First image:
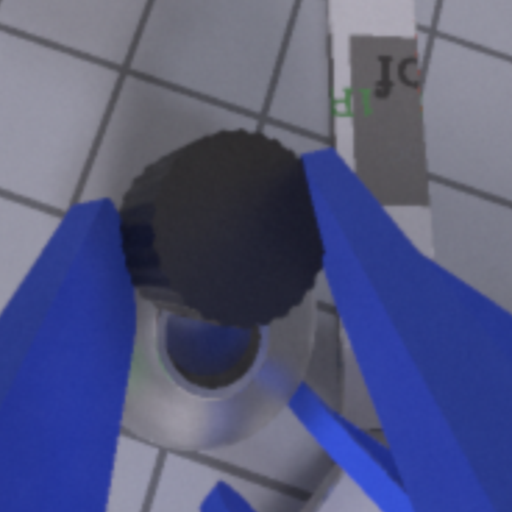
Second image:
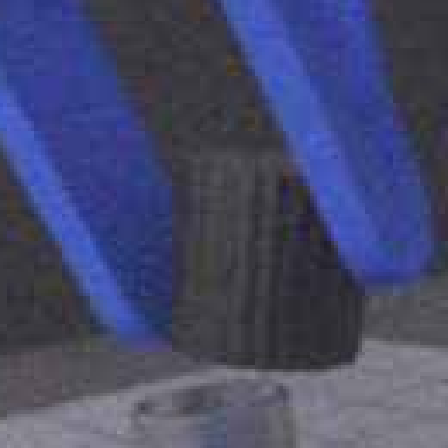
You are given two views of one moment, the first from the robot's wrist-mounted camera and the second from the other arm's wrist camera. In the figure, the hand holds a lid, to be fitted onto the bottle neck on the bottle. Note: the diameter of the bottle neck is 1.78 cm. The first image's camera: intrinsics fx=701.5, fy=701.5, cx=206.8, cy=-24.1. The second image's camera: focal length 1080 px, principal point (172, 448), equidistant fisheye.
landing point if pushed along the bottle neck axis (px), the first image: (189, 230)
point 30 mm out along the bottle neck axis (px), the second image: (168, 124)

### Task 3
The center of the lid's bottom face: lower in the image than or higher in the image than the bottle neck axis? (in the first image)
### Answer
higher

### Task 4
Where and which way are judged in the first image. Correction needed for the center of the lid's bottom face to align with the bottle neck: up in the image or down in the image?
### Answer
down
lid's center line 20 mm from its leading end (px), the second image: (276, 180)
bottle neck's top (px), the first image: (213, 334)
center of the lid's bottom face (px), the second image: (263, 344)
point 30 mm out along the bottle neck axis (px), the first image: (239, 374)
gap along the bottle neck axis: 3.0 mm

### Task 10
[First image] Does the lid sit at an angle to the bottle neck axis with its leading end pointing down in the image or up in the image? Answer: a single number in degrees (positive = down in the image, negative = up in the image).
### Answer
+3

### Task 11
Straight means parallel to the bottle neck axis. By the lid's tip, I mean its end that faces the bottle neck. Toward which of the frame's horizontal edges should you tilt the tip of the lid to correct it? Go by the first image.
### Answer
Toward the top edge
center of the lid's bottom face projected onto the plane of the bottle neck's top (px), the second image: (266, 367)
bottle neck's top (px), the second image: (209, 397)

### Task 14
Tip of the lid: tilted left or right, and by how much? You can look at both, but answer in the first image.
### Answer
Left by 13°

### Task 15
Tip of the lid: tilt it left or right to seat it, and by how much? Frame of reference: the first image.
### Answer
Right by 13°
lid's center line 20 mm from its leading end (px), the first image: (237, 224)
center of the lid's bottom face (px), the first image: (191, 230)

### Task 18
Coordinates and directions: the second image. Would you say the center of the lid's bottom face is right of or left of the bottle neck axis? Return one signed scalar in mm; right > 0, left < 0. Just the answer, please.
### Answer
+7.0

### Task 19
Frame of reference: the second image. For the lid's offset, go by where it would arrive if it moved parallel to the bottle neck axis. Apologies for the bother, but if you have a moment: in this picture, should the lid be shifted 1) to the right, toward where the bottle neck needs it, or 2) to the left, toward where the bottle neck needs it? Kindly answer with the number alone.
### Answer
2
